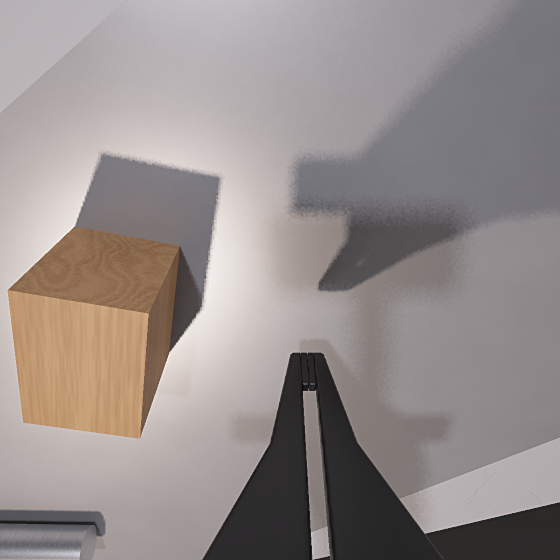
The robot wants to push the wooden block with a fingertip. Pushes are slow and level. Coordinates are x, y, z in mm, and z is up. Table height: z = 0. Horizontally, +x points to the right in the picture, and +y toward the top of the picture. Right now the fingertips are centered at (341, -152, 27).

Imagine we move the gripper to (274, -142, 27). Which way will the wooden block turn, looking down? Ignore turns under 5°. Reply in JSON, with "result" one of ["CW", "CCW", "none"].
{"result": "none"}
